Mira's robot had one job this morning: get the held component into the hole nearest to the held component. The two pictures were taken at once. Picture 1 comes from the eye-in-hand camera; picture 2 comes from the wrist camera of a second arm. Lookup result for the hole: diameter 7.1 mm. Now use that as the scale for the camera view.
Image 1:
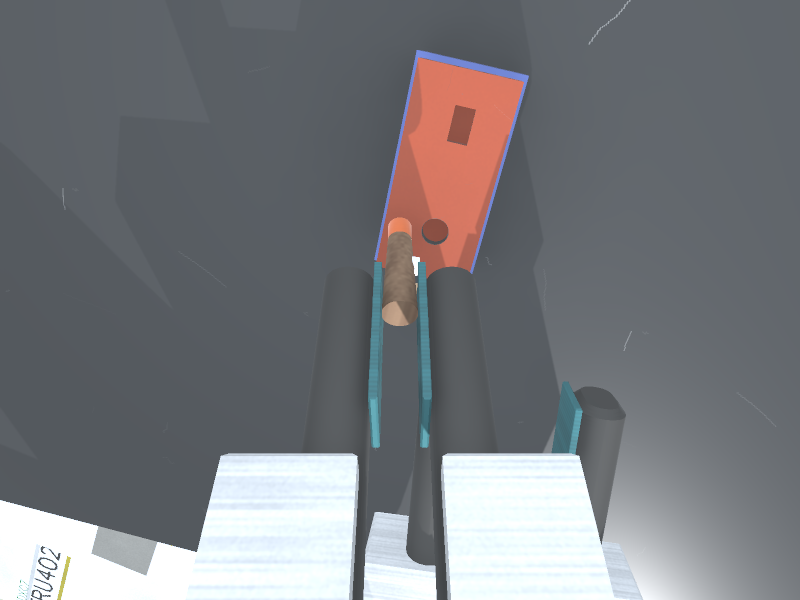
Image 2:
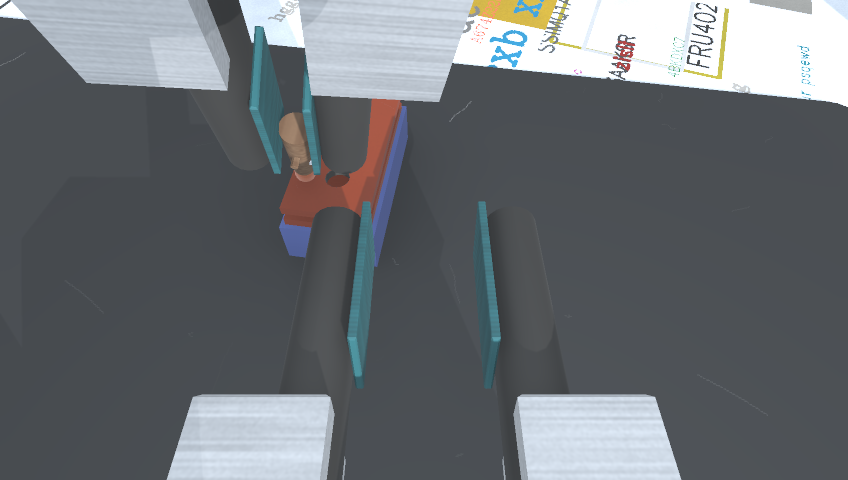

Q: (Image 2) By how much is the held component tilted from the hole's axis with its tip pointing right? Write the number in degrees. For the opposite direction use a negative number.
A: -2
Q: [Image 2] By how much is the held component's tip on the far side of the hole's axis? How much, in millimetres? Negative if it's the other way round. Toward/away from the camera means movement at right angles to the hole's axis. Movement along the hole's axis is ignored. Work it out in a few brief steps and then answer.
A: Image 2: tip at (305,172), hole at (337,177)
Image 1: tip at (399,226), hole at (435,231)
Let g be the gap along the axis, d the offset away from image 2's camera, and s the offset to the right in image 2
s ≈ -8.8 mm
In image 2 it looks 3.3 mm out along the axis: 0.66 g + 0.75 d + 0.03 s = 3.3
In image 1 it looks 0.6 mm out along the axis: 0.29 g - 0.88 d - 0.38 s = 0.6
Solving: g = 1.4 mm, d = 3.6 mm
Answer: 3.6
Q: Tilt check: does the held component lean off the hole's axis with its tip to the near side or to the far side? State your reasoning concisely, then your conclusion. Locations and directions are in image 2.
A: If it were straight, the held component would be seen about 43° from end-on
It's seen about 20° from end-on
Its tail end leans 43 - 20 = 23° to the near side, so its tip points to the far side
Answer: Far side
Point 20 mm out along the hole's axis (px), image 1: (429,256)
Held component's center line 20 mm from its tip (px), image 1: (399,277)
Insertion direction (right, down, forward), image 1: [0.12, -0.40, 0.91]
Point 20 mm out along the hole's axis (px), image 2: (327,129)
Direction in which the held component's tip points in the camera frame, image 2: [-0.13, 0.22, 0.97]
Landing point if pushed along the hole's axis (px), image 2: (306,175)
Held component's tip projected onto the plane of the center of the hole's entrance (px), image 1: (400,224)
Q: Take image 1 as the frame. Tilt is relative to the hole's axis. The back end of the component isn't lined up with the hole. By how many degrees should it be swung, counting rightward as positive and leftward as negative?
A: -12°
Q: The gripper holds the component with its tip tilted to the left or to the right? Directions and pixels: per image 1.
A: The tip is tilted to the left.
